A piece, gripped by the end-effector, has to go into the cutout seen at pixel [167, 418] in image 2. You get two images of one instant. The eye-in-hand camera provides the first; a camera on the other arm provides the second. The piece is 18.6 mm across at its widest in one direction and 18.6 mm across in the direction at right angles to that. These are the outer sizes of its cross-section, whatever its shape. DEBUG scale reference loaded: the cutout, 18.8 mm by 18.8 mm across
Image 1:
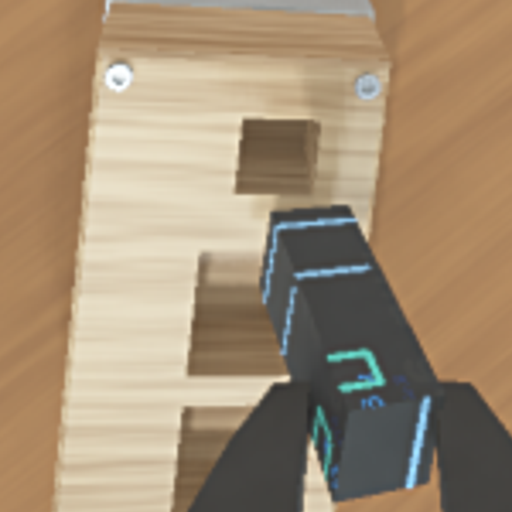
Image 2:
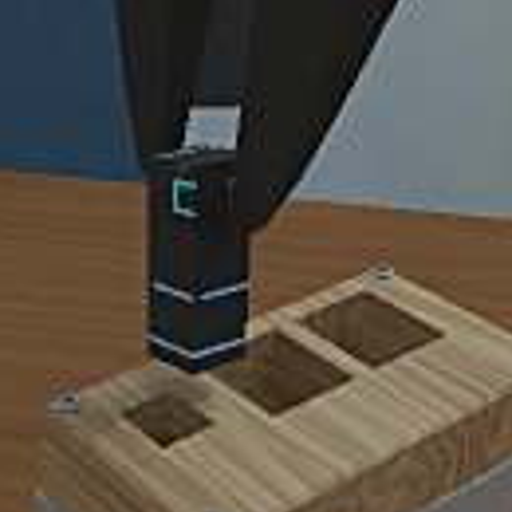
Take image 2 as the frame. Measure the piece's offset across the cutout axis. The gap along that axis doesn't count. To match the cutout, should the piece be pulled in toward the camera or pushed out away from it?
Pulled in
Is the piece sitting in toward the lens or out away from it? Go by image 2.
out
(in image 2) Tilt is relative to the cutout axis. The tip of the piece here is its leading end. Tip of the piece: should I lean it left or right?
Left.
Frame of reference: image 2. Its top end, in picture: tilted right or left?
left
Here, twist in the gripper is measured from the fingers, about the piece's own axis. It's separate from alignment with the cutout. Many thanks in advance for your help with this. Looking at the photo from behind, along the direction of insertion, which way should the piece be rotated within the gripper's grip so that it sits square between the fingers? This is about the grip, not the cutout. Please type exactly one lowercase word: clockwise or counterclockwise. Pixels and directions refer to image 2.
counterclockwise
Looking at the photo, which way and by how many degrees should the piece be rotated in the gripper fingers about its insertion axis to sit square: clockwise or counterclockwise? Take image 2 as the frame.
counterclockwise, 10°
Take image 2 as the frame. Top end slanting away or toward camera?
away
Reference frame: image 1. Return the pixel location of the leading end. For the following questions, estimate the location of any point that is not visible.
(304, 244)
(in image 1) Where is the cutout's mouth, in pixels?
(277, 157)
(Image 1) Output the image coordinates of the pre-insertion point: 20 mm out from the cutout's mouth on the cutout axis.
(284, 204)
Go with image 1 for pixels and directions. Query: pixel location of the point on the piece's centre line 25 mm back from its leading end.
(338, 325)
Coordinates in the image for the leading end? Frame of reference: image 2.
(196, 356)
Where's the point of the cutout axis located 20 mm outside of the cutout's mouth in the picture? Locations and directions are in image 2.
(172, 356)
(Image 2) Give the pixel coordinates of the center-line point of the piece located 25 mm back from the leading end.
(198, 267)
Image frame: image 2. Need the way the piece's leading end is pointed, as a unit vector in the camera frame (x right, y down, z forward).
[0.05, 0.89, 0.44]
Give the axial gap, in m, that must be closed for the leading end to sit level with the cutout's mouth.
0.0102 m
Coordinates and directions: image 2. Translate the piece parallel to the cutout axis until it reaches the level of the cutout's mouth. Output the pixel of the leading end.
(193, 387)
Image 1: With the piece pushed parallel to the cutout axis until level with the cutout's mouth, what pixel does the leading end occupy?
(299, 218)
